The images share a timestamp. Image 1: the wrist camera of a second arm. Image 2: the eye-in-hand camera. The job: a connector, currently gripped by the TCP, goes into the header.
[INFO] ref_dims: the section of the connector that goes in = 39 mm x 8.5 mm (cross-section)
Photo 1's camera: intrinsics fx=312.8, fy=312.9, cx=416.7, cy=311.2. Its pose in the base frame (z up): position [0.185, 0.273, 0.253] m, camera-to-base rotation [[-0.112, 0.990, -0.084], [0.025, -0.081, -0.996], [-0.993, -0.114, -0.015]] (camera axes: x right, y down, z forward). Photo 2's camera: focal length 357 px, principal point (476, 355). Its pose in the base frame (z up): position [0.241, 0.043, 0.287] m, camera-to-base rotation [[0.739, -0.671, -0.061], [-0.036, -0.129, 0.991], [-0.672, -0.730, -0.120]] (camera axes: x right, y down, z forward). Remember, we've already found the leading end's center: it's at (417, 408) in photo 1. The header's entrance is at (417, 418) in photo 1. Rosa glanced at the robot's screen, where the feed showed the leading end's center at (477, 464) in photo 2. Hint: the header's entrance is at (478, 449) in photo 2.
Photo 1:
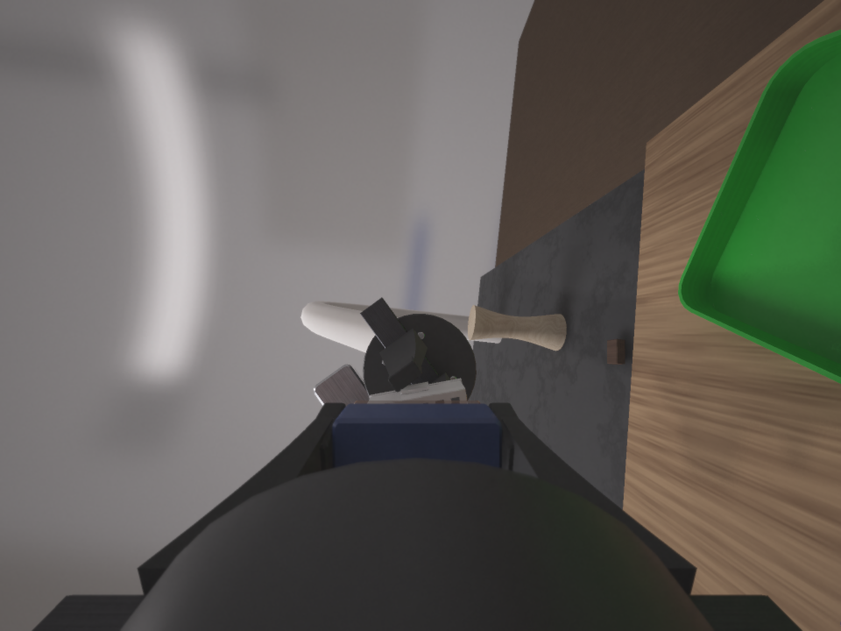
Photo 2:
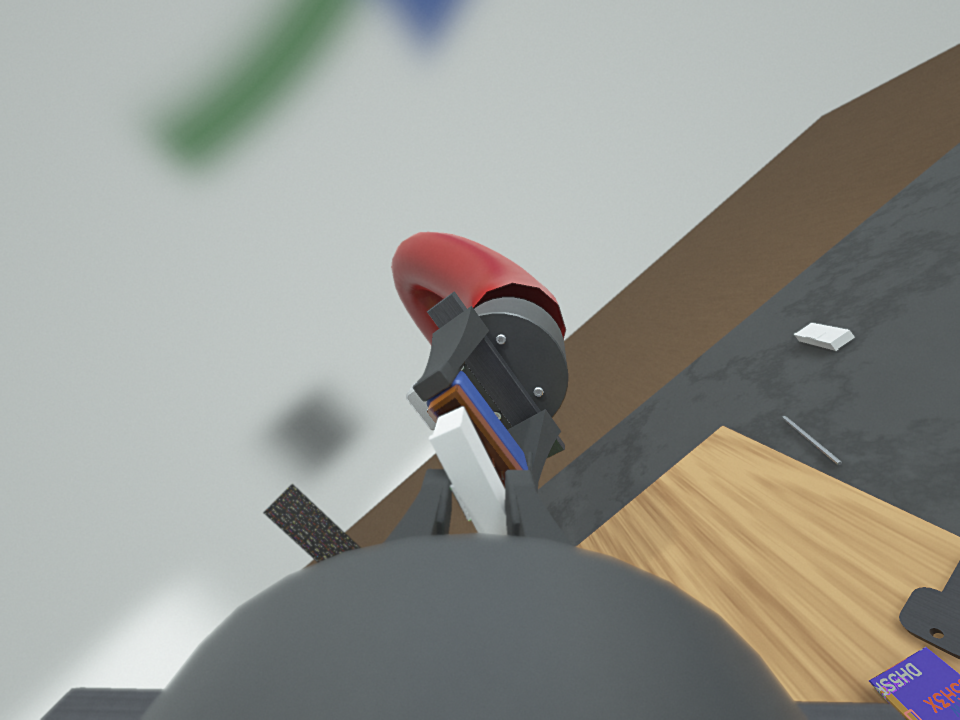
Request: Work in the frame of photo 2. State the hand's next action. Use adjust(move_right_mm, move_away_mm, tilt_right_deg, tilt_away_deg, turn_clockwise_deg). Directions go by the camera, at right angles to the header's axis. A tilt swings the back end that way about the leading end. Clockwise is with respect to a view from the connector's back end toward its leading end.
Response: adjust(0.1, -0.1, 0, 0, -10)
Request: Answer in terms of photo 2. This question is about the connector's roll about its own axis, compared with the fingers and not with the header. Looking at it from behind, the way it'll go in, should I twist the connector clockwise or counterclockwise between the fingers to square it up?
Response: clockwise
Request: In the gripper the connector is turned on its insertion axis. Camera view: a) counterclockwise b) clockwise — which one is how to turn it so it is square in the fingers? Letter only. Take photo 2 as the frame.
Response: b
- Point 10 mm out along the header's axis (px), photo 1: (417, 409)
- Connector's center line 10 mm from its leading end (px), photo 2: (477, 481)
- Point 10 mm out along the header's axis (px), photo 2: (478, 463)
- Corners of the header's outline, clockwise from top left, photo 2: (433, 412), (455, 397), (521, 484), (500, 498)
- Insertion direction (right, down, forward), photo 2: [0.01, -0.19, 0.98]
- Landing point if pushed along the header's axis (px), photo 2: (478, 449)
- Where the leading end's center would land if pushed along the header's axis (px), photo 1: (417, 418)
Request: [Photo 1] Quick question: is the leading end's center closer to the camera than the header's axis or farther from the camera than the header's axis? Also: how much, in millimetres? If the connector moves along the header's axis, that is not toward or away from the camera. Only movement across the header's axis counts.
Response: 0.1 mm closer
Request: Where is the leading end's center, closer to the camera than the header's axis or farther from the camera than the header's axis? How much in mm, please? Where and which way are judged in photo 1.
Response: 0.1 mm closer
